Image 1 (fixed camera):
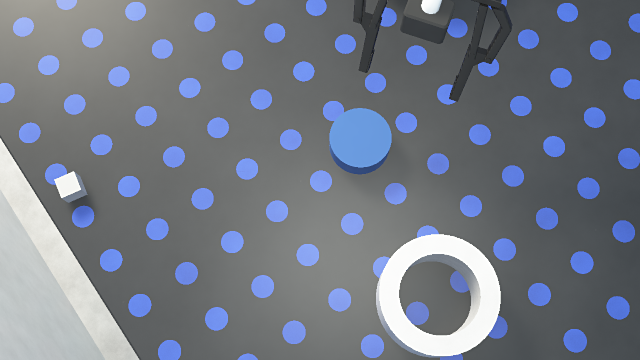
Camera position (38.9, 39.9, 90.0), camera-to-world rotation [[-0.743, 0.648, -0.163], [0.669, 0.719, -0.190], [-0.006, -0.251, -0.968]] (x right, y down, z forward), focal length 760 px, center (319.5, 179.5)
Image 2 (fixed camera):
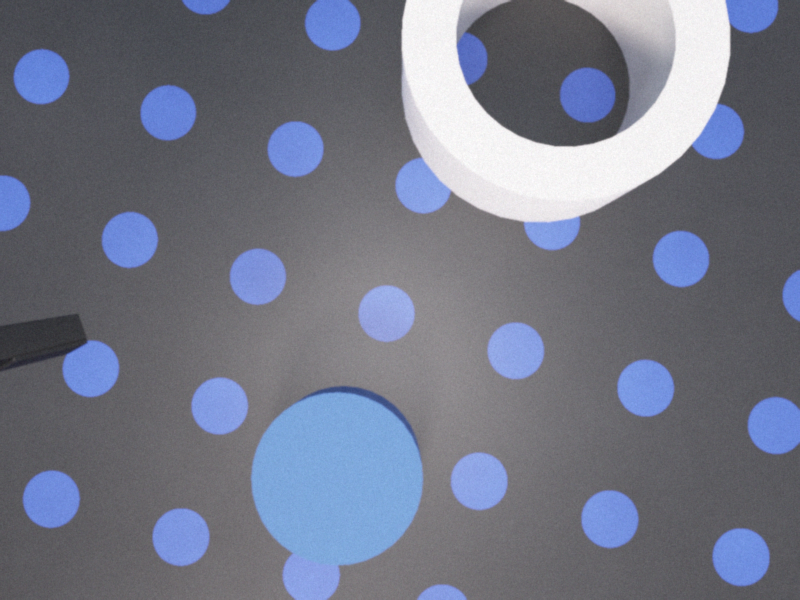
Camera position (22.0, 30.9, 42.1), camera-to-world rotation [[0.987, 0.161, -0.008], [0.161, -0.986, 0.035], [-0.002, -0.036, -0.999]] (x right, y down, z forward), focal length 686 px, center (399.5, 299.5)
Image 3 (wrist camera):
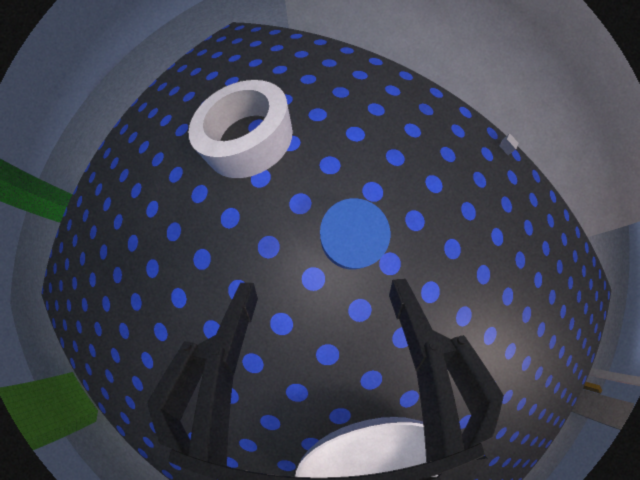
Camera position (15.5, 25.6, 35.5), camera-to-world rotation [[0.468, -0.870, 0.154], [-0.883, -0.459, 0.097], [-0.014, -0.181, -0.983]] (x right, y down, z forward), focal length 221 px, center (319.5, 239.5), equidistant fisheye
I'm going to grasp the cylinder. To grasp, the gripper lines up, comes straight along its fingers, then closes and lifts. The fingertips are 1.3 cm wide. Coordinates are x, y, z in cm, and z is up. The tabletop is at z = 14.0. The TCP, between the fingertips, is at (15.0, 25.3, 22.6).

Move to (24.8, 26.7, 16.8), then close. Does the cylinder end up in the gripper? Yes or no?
No

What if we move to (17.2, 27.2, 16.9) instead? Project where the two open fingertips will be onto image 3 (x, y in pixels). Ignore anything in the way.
(269, 254) and (362, 252)

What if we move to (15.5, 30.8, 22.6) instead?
(194, 241) and (312, 238)

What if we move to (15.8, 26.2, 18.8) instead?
(265, 272) and (369, 270)

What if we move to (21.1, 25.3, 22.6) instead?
(304, 202) and (425, 202)
